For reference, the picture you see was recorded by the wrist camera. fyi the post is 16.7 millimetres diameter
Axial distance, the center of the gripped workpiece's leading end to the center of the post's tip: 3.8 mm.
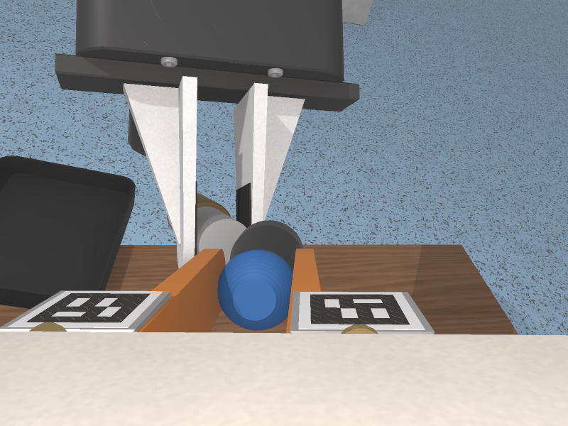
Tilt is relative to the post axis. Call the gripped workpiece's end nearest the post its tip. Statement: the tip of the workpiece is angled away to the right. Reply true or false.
true
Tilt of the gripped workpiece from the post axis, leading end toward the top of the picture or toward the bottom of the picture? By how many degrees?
1 degree up
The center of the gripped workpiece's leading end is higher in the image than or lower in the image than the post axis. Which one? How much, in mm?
3 mm lower
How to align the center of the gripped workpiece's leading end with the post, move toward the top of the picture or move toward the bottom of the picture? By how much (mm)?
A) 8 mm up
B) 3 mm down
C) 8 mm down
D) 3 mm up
D
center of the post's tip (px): [226, 246]
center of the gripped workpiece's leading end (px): [269, 254]
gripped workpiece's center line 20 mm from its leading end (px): [263, 270]
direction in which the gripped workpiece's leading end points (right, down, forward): [0.04, -0.14, 0.99]
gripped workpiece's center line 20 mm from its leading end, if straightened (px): [290, 268]
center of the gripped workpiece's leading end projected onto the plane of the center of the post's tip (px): [266, 252]
